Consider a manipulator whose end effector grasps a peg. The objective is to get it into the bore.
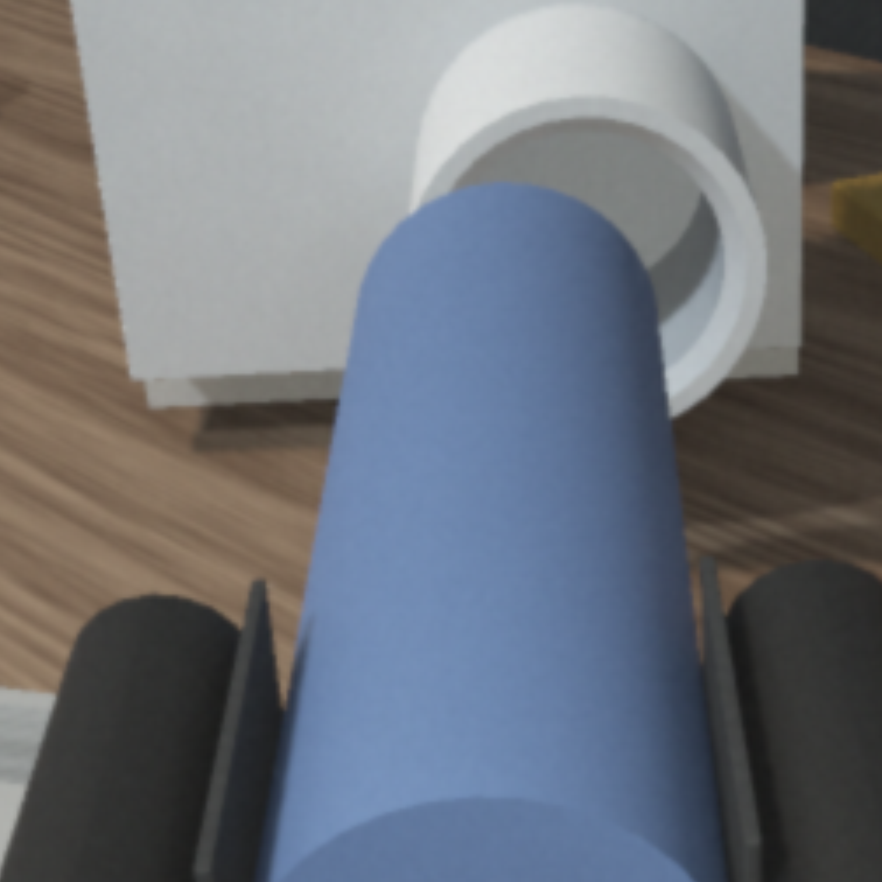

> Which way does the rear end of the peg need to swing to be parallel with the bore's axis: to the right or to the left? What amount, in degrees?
0 deg
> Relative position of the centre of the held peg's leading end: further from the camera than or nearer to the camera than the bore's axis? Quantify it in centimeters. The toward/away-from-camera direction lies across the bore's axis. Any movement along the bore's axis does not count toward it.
Nearer, 0.35 cm
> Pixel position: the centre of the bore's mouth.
(585, 274)
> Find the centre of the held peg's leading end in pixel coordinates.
(507, 329)
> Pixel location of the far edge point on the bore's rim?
(589, 403)
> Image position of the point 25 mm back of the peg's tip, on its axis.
(504, 445)
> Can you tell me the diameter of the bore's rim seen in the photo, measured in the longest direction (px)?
281 px
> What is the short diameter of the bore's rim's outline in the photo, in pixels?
264 px
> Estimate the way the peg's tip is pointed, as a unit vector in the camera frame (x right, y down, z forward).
[-0.01, -0.52, 0.86]
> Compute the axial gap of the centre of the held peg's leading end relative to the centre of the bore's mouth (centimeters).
2.19 cm
